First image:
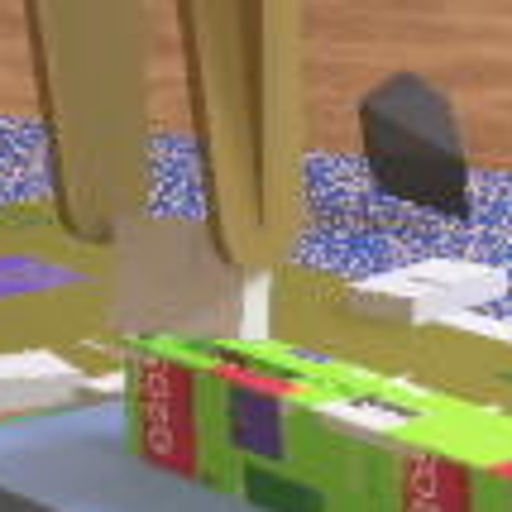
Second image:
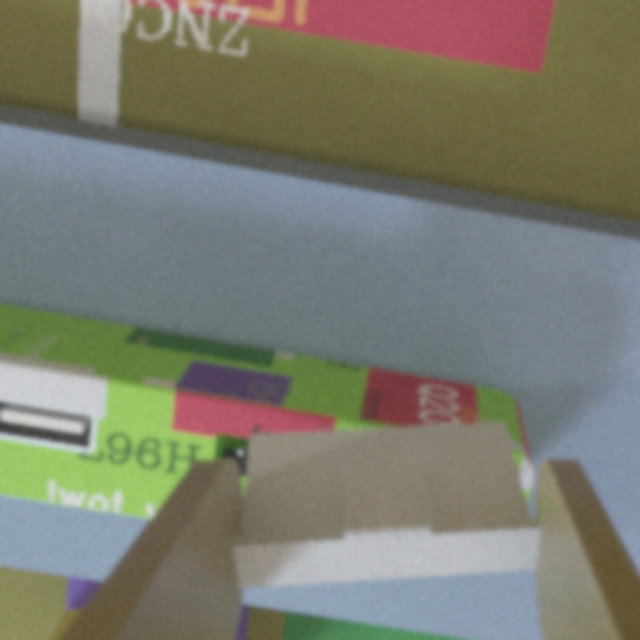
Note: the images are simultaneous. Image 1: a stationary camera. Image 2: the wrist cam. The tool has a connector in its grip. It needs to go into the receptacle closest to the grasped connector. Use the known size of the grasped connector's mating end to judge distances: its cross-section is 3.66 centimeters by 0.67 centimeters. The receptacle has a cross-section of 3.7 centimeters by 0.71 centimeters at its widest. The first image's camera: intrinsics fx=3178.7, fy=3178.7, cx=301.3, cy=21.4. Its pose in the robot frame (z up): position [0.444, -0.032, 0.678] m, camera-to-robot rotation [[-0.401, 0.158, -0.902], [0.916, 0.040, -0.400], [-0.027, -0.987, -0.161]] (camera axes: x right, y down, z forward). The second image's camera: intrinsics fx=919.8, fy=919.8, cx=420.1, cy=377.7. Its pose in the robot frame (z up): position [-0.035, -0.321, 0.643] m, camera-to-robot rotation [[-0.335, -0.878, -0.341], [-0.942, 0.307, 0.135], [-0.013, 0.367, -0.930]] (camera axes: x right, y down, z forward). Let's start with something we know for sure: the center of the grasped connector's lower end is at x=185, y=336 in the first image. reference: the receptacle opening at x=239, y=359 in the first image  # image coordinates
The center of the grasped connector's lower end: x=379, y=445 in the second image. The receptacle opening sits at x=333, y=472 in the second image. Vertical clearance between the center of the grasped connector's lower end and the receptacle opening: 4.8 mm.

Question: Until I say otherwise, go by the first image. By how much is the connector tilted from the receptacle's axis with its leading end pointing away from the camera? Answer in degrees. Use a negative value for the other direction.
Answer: -13

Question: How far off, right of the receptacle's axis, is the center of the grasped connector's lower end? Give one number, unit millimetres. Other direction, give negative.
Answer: -10

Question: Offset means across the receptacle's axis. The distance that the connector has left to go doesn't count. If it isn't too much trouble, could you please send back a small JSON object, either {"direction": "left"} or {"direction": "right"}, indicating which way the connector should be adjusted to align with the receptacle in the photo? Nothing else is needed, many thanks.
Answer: {"direction": "right"}
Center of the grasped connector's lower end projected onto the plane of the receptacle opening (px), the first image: x=186, y=360
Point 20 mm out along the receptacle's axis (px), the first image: x=236, y=257
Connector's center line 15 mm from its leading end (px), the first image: x=189, y=258
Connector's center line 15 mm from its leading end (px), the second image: x=385, y=515
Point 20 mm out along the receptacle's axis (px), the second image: x=318, y=541
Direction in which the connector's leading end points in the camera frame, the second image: [-0.09, -0.56, 0.82]
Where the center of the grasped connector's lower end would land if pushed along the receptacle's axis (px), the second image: x=381, y=431

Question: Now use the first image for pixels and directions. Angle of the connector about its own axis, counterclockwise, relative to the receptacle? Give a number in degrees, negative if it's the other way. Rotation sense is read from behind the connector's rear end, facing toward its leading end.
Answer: 10

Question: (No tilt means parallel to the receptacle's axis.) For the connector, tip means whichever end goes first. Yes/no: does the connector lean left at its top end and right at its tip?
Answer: no
